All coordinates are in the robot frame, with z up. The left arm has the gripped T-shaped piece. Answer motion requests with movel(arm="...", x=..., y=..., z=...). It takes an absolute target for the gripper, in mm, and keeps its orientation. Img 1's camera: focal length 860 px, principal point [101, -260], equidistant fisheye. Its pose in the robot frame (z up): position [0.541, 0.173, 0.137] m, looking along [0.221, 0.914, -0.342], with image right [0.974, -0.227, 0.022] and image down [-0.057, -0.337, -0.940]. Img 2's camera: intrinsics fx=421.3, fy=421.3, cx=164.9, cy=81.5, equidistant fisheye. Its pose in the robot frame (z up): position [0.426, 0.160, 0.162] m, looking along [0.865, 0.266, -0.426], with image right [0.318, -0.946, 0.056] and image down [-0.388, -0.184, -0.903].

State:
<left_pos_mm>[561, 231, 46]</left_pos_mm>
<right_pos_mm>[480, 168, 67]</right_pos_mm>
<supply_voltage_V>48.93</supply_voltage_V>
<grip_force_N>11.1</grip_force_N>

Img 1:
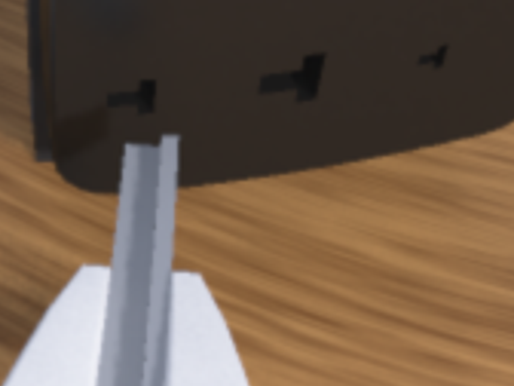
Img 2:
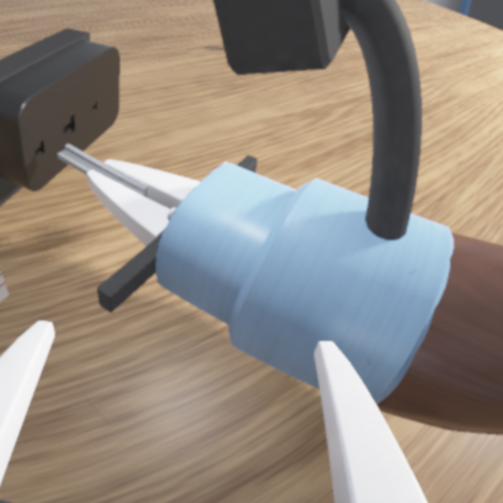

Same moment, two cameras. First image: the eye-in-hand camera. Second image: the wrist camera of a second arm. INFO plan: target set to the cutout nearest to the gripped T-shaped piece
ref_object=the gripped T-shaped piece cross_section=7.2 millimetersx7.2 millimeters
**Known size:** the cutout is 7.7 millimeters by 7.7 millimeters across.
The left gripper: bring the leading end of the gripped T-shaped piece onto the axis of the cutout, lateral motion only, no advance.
movel(arm="left", x=561, y=231, z=43)
